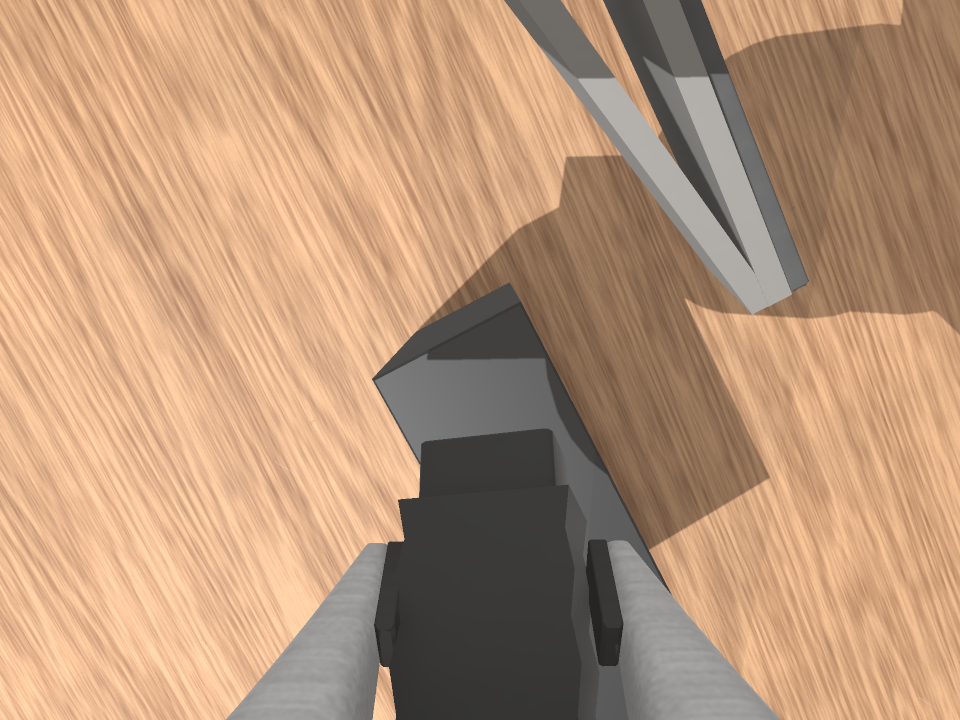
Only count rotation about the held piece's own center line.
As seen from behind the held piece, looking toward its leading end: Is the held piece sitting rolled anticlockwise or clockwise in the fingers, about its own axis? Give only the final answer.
anticlockwise
